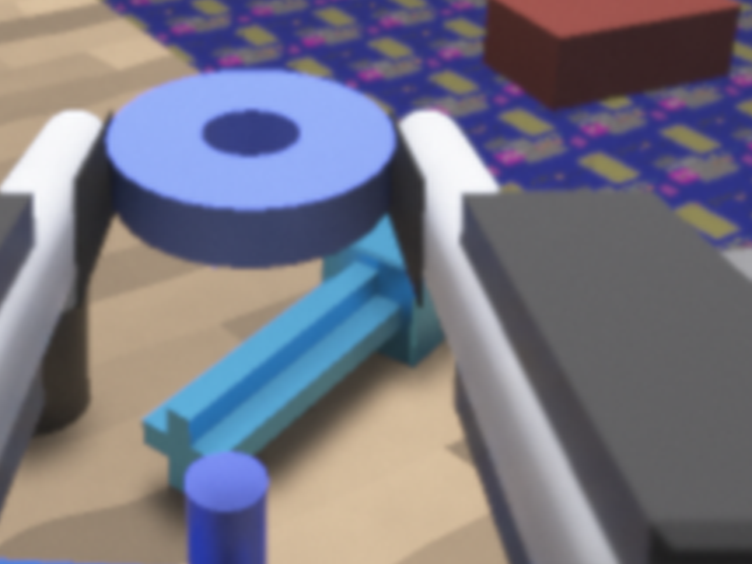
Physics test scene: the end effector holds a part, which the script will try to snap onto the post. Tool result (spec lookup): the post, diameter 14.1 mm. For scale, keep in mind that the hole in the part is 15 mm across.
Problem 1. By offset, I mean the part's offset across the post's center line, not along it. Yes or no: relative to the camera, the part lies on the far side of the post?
Yes
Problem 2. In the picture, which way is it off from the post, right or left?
right
